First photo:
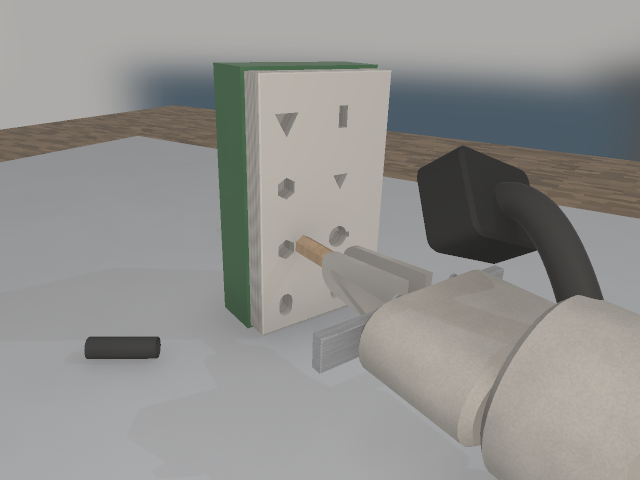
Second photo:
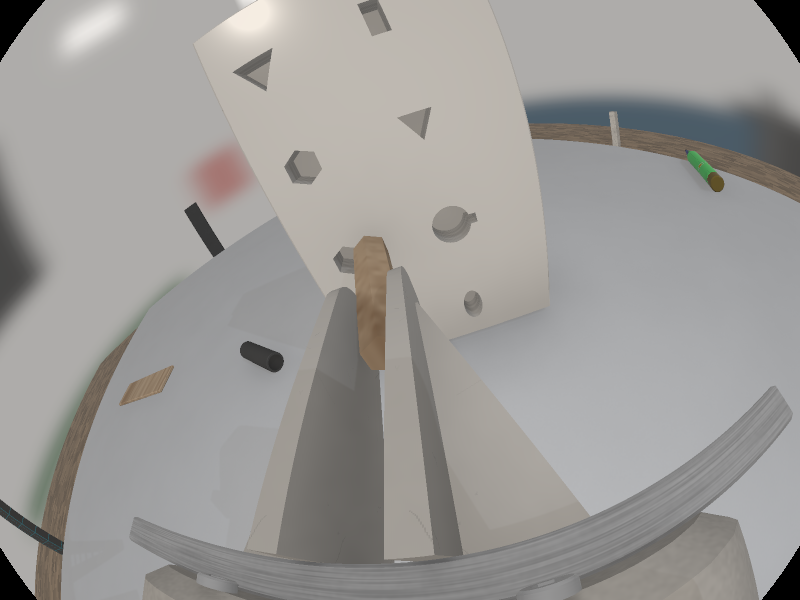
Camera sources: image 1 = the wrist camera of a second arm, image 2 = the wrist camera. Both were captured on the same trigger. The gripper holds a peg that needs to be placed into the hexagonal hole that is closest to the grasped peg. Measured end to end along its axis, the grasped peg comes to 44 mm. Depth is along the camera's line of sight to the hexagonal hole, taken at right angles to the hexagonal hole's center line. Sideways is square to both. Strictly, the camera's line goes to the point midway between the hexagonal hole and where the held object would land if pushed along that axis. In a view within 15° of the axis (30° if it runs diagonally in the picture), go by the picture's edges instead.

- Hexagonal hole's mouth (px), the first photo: [286, 249]
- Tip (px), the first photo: [302, 244]
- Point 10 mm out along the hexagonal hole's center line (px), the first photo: [296, 255]
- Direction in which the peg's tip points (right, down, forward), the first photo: [-0.65, -0.37, 0.67]
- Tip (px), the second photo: [370, 250]
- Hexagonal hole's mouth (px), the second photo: [349, 260]
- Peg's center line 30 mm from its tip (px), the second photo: [380, 309]
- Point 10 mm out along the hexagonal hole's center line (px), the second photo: [347, 275]
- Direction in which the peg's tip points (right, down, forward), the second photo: [-0.16, -0.62, 0.77]
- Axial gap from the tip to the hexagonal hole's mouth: 3.2 mm
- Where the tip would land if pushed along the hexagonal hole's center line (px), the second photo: [371, 246]
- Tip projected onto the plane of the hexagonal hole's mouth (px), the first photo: [299, 242]
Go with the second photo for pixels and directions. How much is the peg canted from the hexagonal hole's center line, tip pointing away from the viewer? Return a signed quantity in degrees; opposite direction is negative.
-1
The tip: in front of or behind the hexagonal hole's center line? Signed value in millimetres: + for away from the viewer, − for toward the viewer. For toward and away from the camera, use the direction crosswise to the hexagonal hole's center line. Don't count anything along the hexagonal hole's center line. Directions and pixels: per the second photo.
-6.4
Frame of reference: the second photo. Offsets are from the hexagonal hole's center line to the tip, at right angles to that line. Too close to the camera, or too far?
Too close.
